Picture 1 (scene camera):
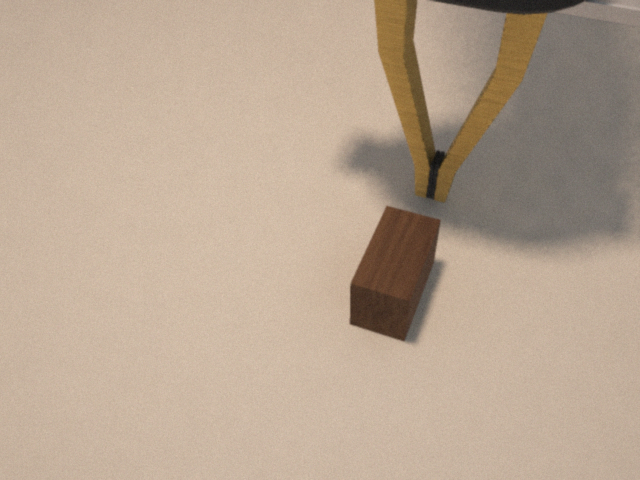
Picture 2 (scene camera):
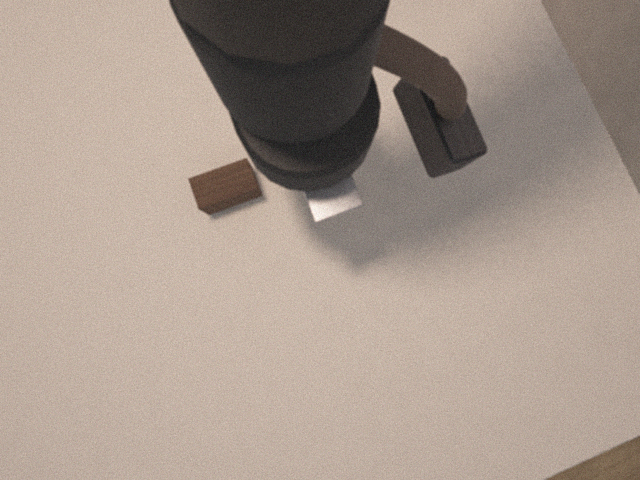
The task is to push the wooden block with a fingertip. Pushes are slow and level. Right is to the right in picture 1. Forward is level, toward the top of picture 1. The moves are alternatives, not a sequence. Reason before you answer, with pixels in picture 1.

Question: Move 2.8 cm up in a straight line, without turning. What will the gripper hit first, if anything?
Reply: Path of the gripper's tip: [433, 191] to [440, 142]
Height above the table: 0.4 cm to 3.2 cm
Nothing is in the way.
Answer: Nothing

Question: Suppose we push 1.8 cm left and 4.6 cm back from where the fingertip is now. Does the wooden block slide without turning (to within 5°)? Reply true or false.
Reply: Center of mass: [395, 272]
Path: [433, 191] to [399, 272]
The line of the push goes through the center of mass.
That leaves almost no lever to turn it.
Answer: true

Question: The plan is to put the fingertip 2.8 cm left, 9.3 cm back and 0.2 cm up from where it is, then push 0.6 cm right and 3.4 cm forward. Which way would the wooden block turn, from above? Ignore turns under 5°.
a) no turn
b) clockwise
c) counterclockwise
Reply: Center of mass: [395, 272]
Path: [382, 374] to [392, 296]
The line of the push goes through the center of mass.
That leaves almost no lever to turn it.
Answer: a

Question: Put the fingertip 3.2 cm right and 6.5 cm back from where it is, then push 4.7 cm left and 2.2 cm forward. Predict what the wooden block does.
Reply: Center of mass: [395, 272]
Path: [537, 309] to [409, 265]
Looking along the push, its line passes 1.2 cm right of the center of mass.
Pushing on the right turns it counterclockwise.
Answer: It slides, and turns counterclockwise by about 40° (seen from above).

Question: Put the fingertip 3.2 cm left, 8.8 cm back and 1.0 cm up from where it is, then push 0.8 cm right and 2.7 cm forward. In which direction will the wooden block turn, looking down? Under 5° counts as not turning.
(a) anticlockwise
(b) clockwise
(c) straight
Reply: Center of mass: [395, 272]
Path: [372, 351] to [391, 287]
The line of the push goes through the center of mass.
That leaves almost no lever to turn it.
Answer: c

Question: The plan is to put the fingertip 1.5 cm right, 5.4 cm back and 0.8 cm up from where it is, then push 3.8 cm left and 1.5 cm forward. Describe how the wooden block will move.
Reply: Center of mass: [395, 272]
Path: [489, 276] to [387, 247]
Looking along the push, its line passes 1.2 cm right of the center of mass.
Pushing on the right turns it counterclockwise.
Answer: It slides, and turns counterclockwise by about 55° (seen from above).

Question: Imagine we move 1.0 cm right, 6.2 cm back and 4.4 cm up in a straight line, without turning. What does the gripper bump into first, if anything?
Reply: Path of the gripper's tip: [433, 191] to [499, 228]
Height above the table: 0.4 cm to 4.8 cm
Nothing is in the way.
Answer: Nothing

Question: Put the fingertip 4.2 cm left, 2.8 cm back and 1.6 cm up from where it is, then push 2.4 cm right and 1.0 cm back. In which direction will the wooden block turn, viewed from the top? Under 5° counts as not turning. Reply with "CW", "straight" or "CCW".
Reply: Center of mass: [395, 272]
Path: [340, 213] to [403, 230]
Looking along the push, its line passes 1.5 cm left of the center of mass.
Pushing on the left turns it clockwise.
Answer: CW
